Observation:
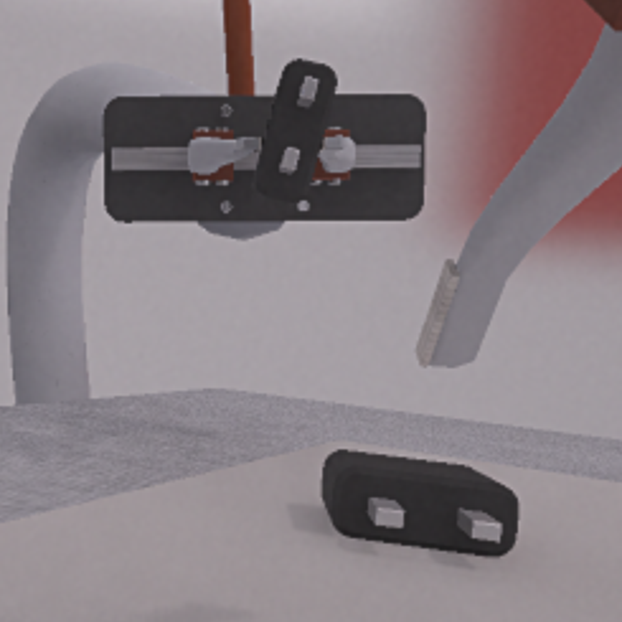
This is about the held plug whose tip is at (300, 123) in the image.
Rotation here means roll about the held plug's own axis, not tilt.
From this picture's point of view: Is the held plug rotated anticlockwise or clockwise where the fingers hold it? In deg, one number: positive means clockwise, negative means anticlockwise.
+15
